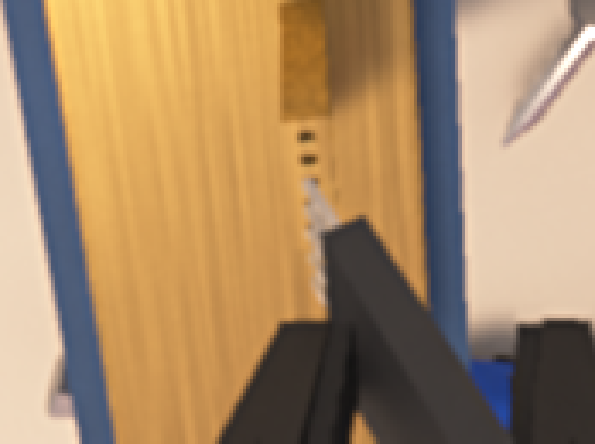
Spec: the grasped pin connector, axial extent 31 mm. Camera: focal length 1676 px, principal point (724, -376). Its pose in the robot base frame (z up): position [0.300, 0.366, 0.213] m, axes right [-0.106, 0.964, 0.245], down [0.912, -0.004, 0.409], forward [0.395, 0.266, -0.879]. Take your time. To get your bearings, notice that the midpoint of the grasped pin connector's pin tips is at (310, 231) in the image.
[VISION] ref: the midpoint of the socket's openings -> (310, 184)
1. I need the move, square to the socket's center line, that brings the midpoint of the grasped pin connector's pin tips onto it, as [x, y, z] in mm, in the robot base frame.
[2.8, 0.2, 0.0]

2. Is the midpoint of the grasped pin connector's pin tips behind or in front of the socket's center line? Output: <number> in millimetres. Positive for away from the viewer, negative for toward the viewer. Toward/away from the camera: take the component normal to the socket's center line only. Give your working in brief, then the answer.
Tip at (310, 231), socket at (310, 184)
Gap along the axis ≈ 8.4 mm
Pushed straight in, it lands at (308, 159)
Its miss has a component of 25.9 px toward the viewer
Scale that way ≈ 9.21 px/mm
Offset = 25.9 / 9.21 = 2.8 mm
So: -2.8

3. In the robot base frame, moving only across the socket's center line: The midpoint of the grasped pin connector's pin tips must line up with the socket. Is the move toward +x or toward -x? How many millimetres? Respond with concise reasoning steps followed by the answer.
Move to the right ≈ 0.1 mm, along [-0.04, 1.00, 0.00]
Move away from the viewer ≈ 2.8 mm, along [1.00, 0.04, 0.00]
x: 0.1 × -0.04 + 2.8 × 1.0 = 2.8 mm
So: +x, 2.8 mm

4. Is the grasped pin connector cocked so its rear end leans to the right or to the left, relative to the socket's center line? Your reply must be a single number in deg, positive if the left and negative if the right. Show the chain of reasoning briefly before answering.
Tip at (310, 231)
20 mm back along its center line: (419, 408)
If it were straight, that would be at (318, 441)
The difference has a component of 103.4 px to the right
At about 14.72 px/mm, that's 103.4 / 14.72 = 7.0 mm
Its rear end leans asin(7.0 / 20) = 20° that way, so its tip points to the left
So: -20

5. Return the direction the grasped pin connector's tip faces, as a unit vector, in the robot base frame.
[0.02, -0.35, -0.94]

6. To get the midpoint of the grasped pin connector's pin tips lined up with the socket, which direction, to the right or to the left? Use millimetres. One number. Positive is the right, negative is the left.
0.1

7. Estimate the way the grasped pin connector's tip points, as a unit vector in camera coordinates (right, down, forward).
[-0.57, -0.36, 0.74]

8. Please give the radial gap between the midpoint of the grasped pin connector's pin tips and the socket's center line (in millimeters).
2.8 mm
